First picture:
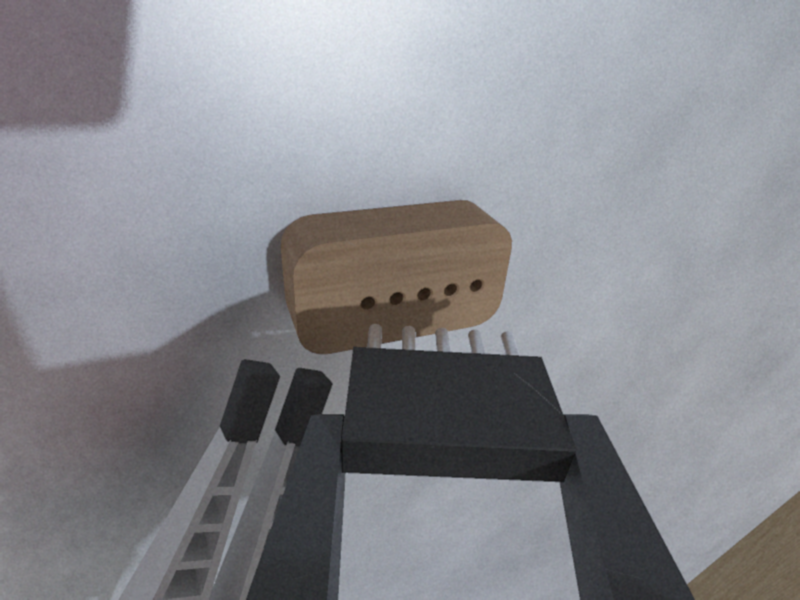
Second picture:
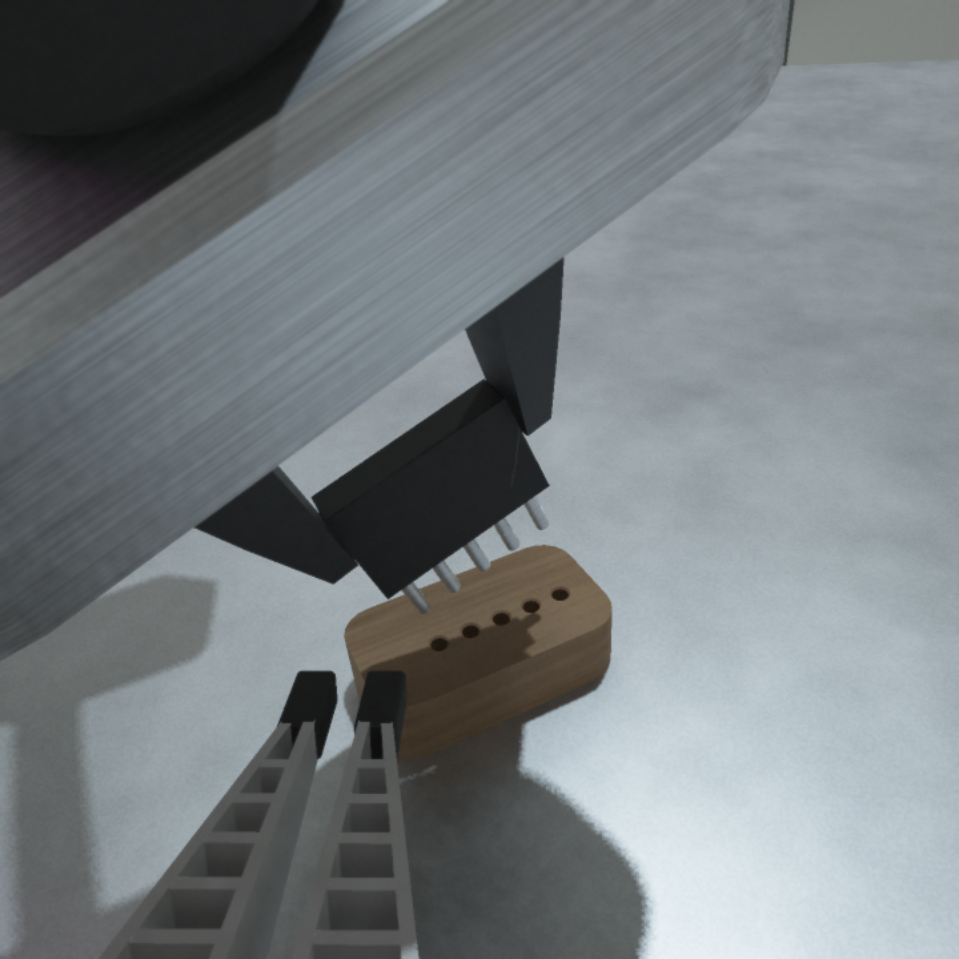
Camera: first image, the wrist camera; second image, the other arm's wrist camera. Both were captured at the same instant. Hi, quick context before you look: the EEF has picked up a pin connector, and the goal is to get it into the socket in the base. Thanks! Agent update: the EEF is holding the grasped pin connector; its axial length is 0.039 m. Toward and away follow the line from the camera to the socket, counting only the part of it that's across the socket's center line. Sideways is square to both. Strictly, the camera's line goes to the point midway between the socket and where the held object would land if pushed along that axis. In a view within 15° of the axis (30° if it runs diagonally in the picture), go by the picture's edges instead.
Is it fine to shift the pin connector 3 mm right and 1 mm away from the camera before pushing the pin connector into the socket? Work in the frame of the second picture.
Not yet. Swing the pin connector's tail end 19° right and 9° away from the camera, pivoting on its leading end. Then make that move, and slide it straight in.
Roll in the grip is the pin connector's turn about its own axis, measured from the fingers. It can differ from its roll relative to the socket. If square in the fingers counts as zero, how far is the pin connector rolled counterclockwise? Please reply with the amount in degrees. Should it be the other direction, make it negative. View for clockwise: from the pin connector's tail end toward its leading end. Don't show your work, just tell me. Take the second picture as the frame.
-4
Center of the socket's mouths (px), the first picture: [424, 295]
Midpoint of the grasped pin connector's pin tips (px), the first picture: [441, 332]
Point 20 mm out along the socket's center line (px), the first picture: [457, 337]
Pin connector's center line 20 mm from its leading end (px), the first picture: [448, 389]
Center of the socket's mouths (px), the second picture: [501, 617]
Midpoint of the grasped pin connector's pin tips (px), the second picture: [484, 565]
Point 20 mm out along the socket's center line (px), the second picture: [495, 552]
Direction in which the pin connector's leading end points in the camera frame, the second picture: [0.39, 0.65, 0.66]
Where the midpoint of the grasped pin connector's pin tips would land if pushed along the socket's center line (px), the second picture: [489, 621]
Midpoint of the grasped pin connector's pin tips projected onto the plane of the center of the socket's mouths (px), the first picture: [414, 296]
